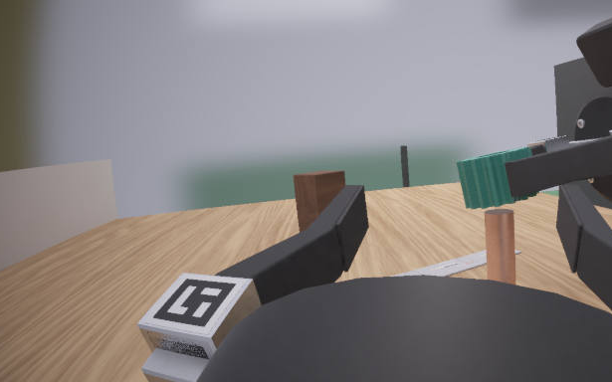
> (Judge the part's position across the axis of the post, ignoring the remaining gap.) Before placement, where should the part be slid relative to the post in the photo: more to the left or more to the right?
It should be slid more to the left.
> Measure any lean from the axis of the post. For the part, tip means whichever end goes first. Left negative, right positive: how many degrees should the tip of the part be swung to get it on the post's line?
-9.3°
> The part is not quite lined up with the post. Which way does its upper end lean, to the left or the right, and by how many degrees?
To the left, 9.3°
